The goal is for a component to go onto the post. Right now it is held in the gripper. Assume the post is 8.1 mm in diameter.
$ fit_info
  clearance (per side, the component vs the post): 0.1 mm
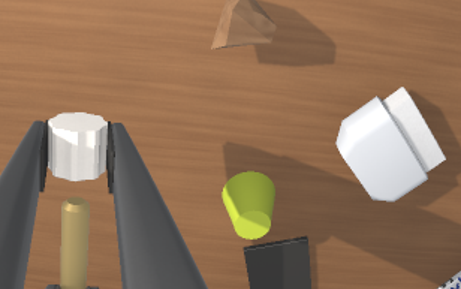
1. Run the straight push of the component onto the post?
Yes. It's lined up and straight, so push it straight on.
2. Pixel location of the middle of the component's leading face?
[76, 169]
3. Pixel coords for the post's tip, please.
[75, 200]
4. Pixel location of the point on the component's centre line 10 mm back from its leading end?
[77, 136]
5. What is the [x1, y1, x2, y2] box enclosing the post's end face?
[67, 196, 84, 205]
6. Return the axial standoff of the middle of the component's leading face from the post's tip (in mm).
10
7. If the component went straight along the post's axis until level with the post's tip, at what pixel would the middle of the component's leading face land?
[75, 200]
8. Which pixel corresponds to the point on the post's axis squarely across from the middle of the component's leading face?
[76, 169]
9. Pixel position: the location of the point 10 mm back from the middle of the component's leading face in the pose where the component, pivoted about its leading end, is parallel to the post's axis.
[77, 136]
